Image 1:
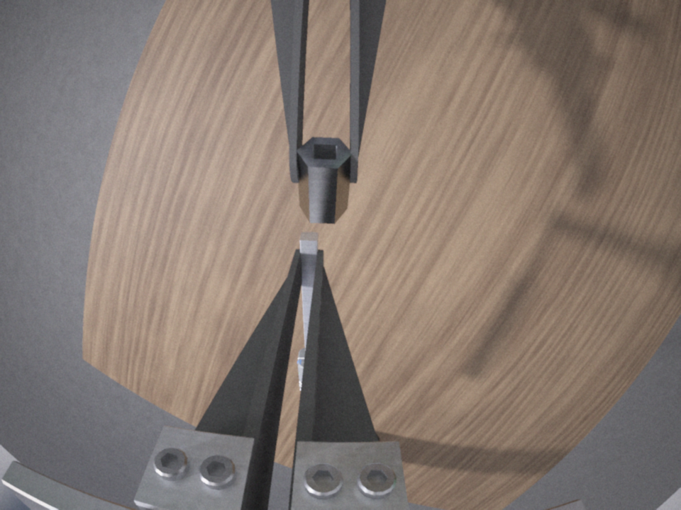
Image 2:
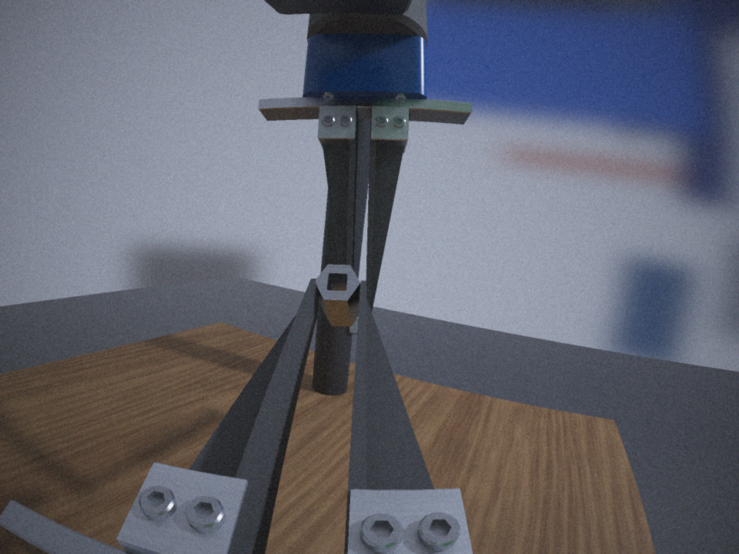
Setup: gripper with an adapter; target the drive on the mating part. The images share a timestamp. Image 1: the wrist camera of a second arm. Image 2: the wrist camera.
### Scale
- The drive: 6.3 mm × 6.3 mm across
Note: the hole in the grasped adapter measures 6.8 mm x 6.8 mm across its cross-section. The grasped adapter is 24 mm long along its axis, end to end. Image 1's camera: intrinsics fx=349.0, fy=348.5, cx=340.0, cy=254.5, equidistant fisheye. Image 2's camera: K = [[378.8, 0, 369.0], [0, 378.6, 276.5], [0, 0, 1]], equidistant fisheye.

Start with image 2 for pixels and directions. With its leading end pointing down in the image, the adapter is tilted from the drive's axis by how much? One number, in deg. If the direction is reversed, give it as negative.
23
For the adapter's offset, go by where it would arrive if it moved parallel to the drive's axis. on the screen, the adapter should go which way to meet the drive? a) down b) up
a
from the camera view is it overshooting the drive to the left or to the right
to the left
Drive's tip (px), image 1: [309, 236]
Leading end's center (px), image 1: [323, 208]
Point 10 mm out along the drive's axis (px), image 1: [308, 211]
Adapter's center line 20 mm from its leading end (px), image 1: [324, 161]
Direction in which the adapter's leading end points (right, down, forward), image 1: [-0.05, 0.56, 0.83]
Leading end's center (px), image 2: [342, 310]
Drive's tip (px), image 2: [357, 325]
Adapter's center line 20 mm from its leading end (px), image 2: [338, 287]
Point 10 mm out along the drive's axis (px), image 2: [356, 326]
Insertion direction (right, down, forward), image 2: [0.01, 0.11, 0.99]
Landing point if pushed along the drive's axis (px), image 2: [345, 311]
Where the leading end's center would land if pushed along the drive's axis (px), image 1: [323, 245]
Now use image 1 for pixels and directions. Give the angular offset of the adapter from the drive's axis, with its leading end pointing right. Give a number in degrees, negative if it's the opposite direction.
0
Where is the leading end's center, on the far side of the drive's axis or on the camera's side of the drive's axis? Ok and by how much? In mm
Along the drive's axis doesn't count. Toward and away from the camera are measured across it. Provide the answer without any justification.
Camera's side, 6.5 mm
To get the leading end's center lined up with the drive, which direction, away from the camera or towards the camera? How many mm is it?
Away, 6.5 mm
